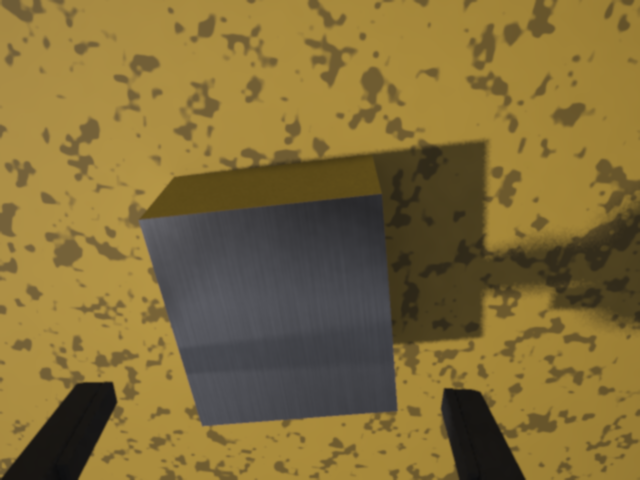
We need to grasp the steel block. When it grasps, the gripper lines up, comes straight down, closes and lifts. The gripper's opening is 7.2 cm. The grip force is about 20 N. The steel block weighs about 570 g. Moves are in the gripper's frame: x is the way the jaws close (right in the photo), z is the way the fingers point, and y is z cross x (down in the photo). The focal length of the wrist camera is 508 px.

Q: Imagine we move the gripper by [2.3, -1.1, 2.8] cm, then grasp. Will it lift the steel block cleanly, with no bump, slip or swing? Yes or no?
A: No
